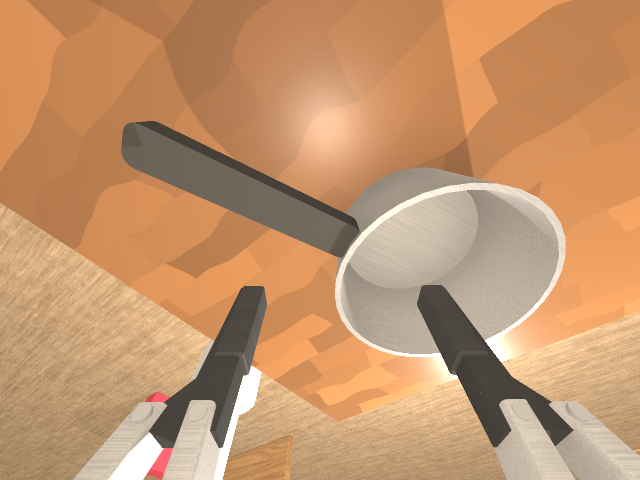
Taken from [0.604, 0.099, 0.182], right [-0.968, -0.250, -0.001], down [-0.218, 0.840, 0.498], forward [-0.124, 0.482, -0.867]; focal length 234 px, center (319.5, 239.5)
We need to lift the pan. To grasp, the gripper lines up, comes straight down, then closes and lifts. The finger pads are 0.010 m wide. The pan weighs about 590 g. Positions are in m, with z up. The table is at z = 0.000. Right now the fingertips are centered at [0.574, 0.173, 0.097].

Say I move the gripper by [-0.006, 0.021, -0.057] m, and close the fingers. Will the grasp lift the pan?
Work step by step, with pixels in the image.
Open fingertips: [286, 263] and [385, 262]
Their height above the table: 0.040 m
Way in: clear.
The fingers overlap it by 0.029 m from their tips.
Width at the pads: 0.007 m
Once gripped, the pads press on it about 5° from head-on.
Weight: about 590 g
Center of mass: [411, 250], 0.058 m horizontally from the middle of where it's gripped
The pads can hold that.
Answer: Yes.

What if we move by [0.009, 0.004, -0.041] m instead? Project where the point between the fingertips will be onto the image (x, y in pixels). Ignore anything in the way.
[320, 252]

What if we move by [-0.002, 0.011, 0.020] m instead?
[342, 346]

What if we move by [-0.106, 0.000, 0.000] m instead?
[531, 332]

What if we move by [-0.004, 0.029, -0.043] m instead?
[330, 282]

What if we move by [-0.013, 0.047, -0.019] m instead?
[337, 331]

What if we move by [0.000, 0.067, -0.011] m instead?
[310, 358]

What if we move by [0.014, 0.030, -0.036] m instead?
[304, 286]

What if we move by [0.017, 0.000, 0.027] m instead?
[302, 337]
